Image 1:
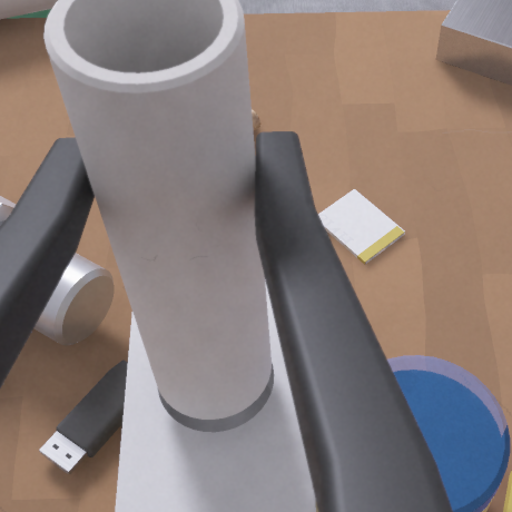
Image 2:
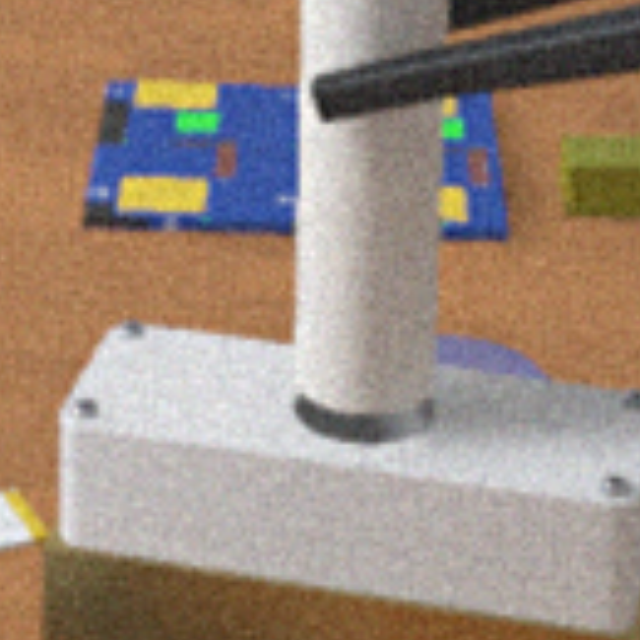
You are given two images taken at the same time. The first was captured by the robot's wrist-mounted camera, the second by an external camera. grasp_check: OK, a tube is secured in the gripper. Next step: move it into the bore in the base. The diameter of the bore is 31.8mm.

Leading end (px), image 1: (213, 365)
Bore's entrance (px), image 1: (216, 377)
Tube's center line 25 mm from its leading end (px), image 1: (203, 317)
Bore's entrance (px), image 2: (363, 408)
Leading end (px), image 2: (364, 380)
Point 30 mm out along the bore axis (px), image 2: (366, 287)
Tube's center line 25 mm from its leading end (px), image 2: (367, 278)
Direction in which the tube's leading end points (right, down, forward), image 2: [0.01, 0.96, 0.29]
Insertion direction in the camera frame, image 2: [0.01, 0.96, 0.28]
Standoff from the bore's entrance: 7.2 mm
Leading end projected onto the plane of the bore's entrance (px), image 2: (364, 409)
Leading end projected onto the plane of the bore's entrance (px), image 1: (216, 378)

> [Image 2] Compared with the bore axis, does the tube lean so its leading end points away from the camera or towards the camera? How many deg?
0°
